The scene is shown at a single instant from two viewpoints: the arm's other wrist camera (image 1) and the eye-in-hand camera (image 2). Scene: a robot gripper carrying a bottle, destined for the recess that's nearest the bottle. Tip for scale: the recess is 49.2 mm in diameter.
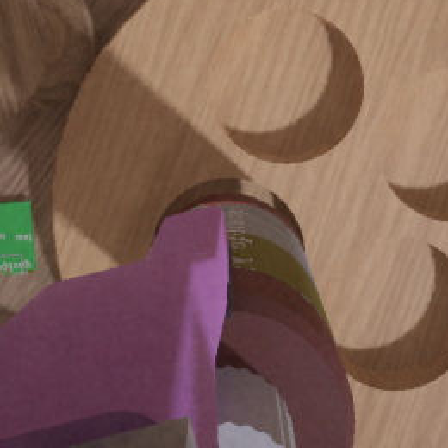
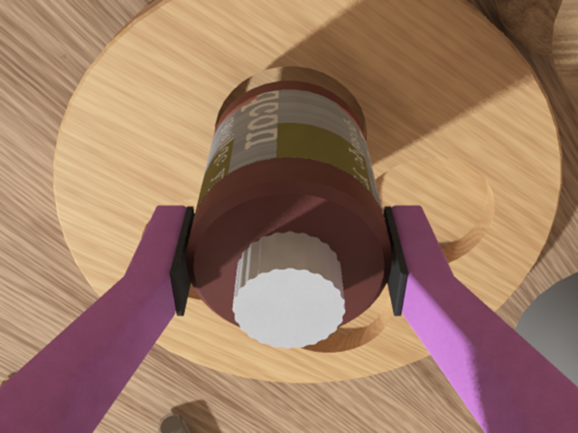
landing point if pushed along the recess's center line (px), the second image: (289, 139)
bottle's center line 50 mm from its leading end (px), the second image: (289, 252)
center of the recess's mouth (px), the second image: (290, 140)
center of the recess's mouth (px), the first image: (227, 255)
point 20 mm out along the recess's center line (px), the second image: (290, 172)
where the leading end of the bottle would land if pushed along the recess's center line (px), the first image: (227, 257)
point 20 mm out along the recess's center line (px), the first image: (227, 290)
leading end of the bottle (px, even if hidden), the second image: (289, 150)
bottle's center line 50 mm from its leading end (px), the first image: (226, 400)
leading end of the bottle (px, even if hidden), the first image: (227, 269)
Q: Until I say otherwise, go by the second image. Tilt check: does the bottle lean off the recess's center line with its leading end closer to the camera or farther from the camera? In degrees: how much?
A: 0°
